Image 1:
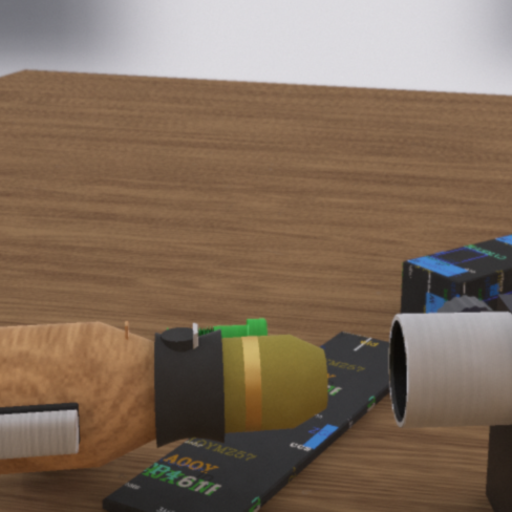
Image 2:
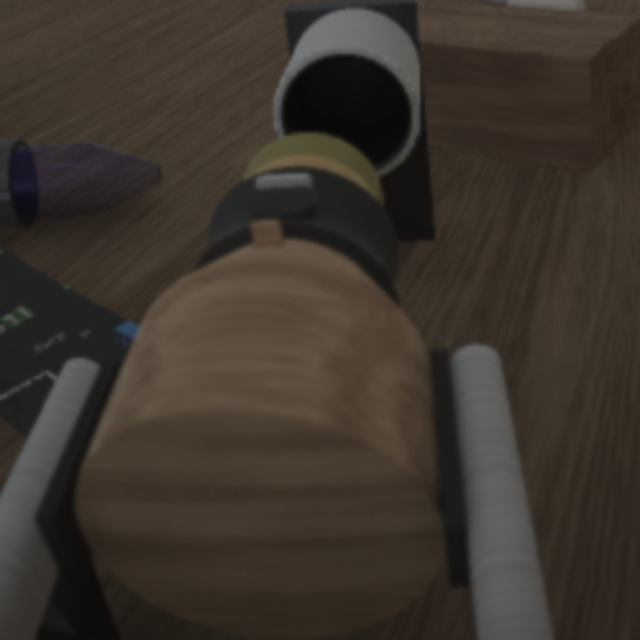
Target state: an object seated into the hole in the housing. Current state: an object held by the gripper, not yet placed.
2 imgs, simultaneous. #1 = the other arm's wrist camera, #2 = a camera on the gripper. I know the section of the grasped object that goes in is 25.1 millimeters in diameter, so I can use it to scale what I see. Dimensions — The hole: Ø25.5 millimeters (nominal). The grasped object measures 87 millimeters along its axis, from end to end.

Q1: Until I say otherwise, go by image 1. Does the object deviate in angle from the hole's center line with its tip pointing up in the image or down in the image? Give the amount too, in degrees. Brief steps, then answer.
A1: Tip at (323, 378)
50 mm back along its center line: (138, 390)
If it were straight, that would be at (138, 384)
The difference has a component of 6.6 px down in the image
At about 3.83 px/mm, that's 6.6 / 3.83 = 1.7 mm
Its back end leans asin(1.7 / 50) = 2° that way, so its tip points up in the image
=> 2 degrees up

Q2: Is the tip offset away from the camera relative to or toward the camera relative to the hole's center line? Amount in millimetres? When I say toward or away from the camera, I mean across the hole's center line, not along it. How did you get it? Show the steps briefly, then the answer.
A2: Image 1: tip at (323, 378), hole at (397, 370)
Image 2: tip at (315, 175), hole at (346, 117)
Let g be the gap along the axis, d the offset away from image 1's camera, and s the offset downward in image 1
s ≈ 1.6 mm
In image 1 it looks 20.5 mm out along the axis: 0.98 g + 0.17 d = 20.5
In image 2 it looks -3.5 mm across the axis (right is positive): -0.75 d + 0.66 s = -3.5
Solving: g = 19.9 mm, d = 6.1 mm
=> 6.1 mm away

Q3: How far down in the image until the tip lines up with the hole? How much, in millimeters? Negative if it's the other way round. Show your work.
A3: Tip at (323, 378), hole at (397, 370)
Gap along the axis ≈ 19.7 mm
Pushed straight in, it lands at (394, 376)
Its miss has a component of 5.9 px down in the image
Scale that way ≈ 3.72 px/mm
Offset = 5.9 / 3.72 = 1.6 mm
=> -1.6

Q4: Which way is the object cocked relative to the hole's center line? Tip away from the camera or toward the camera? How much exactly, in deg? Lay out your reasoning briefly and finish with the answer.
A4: If it were straight, the object would be seen about 84° from end-on
It's seen about 83° from end-on
Its back end leans 84 - 83 = 1° toward the camera, so its tip points away from the camera
=> 1 degree away
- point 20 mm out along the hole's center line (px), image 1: (325, 372)
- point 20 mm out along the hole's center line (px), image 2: (338, 155)
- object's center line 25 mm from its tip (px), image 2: (303, 243)
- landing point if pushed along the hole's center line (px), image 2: (325, 136)

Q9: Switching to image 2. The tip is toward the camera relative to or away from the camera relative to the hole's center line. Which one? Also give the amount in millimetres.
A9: 5.2 mm away

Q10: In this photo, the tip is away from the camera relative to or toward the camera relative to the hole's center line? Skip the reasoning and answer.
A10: away

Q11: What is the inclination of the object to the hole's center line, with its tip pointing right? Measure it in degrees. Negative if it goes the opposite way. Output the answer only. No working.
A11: -2
